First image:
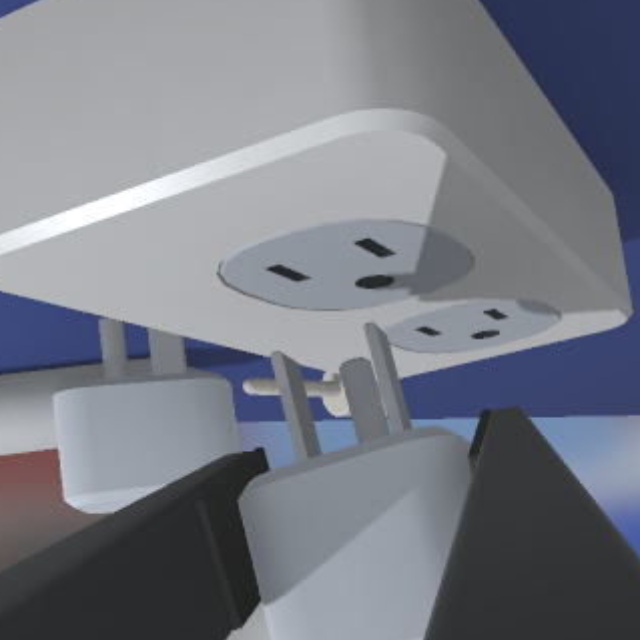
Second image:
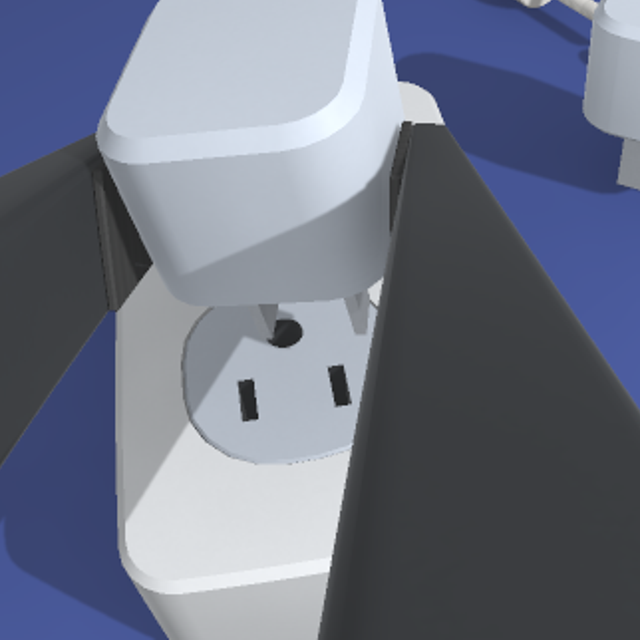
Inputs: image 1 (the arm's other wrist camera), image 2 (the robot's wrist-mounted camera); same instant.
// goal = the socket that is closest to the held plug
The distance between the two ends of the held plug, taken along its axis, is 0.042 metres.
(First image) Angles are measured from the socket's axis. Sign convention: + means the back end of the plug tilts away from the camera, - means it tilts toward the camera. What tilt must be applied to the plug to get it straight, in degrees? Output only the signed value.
+4

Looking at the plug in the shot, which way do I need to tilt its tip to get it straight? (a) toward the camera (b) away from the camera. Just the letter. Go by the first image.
a

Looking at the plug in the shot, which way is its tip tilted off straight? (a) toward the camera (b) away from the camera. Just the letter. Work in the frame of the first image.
b

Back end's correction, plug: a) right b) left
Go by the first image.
b

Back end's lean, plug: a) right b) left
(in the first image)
a

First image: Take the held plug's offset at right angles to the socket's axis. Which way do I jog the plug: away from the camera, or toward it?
toward

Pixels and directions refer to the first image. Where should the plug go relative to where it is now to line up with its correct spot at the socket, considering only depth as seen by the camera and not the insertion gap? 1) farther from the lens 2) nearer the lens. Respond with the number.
2

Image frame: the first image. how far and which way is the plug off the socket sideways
3 mm left

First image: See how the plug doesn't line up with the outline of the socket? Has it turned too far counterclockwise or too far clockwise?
clockwise

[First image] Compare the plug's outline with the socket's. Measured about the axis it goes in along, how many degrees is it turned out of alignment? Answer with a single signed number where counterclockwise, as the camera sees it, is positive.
-15 degrees
